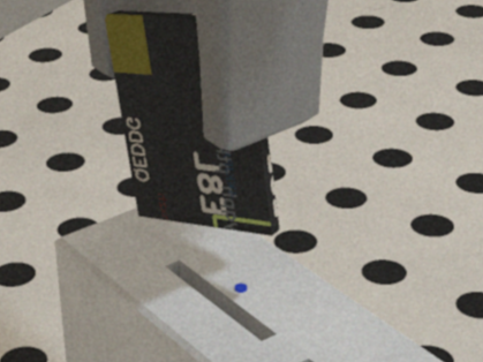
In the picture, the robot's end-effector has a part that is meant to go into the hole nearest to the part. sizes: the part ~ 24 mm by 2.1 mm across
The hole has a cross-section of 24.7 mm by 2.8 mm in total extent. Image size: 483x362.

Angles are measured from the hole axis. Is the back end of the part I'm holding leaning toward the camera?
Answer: No.
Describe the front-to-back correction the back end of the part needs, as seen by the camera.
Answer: Leaning toward the camera
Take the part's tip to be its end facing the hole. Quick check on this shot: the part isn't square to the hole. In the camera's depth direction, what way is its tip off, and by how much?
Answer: Toward the camera, 9°
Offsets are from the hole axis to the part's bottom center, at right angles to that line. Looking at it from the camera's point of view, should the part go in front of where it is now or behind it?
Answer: front
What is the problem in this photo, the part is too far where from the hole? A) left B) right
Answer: A
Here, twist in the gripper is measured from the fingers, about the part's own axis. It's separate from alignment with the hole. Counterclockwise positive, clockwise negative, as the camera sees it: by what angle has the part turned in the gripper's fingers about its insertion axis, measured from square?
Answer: 21°
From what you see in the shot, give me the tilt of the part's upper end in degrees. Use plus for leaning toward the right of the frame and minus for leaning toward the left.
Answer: -6°
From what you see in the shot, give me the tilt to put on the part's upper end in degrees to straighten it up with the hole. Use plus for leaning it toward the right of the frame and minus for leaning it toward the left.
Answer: 6°
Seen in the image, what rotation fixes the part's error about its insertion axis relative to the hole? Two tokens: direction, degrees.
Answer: clockwise 21
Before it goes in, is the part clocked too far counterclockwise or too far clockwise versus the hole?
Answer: counterclockwise
